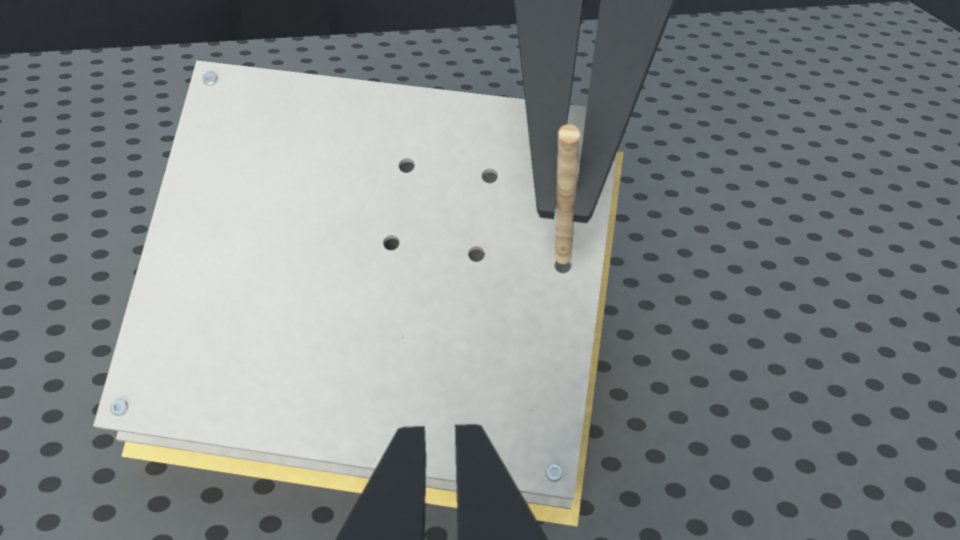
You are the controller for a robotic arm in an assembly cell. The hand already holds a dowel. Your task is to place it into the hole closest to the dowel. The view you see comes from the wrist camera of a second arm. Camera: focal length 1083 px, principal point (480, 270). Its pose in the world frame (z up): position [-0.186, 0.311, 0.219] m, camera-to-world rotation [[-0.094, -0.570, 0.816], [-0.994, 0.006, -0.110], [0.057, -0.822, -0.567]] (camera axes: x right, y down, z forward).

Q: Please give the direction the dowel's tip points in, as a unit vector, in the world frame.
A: [0.55, -0.15, -0.82]
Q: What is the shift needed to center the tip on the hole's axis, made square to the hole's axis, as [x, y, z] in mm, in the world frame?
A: [2.4, -0.6, 1.7]
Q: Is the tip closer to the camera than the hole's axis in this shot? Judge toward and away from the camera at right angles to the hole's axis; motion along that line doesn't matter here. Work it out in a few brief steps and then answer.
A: Tip at (563, 256), hole at (562, 265)
Gap along the axis ≈ 14.3 mm
Pushed straight in, it lands at (561, 276)
Its miss has a component of 10.7 px closer to the camera
Scale that way ≈ 3.57 px/mm
Offset = 10.7 / 3.57 = 3.0 mm
So: yes
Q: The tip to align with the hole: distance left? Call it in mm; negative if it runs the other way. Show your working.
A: Tip at (563, 256), hole at (562, 265)
Gap along the axis ≈ 14.3 mm
Pushed straight in, it lands at (561, 276)
Its miss has a component of 0.6 px left
Scale that way ≈ 3.82 px/mm
Offset = 0.6 / 3.82 = 0.2 mm
So: -0.2
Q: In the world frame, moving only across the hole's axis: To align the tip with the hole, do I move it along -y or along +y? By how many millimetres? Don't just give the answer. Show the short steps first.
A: Move right ≈ 0.1 mm, along [-0.21, -0.98, 0.03]
Move farther from the camera ≈ 3.0 mm, along [0.80, -0.15, 0.58]
y: 0.1 × -0.98 + 3.0 × -0.15 = -0.5 mm
So: -y, 0.5 mm
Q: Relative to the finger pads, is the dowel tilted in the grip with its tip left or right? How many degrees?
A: right, 1°
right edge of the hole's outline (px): (571, 266)
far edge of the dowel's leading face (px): (563, 248)
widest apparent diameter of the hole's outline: 17 px
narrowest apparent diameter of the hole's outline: 16 px
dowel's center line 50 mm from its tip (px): (567, 167)
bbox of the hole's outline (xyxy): [554, 257, 571, 273]
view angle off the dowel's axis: 22°
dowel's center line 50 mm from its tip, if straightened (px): (571, 169)
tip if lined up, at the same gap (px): (564, 245)
